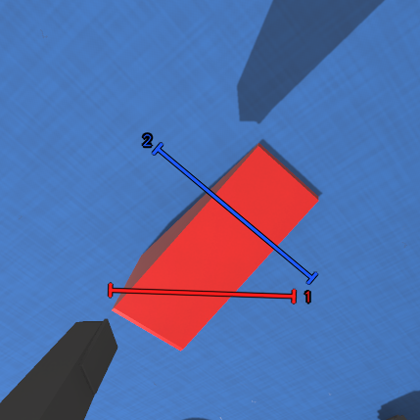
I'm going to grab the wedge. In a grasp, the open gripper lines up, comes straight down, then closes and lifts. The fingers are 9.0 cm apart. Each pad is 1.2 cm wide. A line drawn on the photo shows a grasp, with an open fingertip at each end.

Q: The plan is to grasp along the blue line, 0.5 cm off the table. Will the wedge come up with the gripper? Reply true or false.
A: true
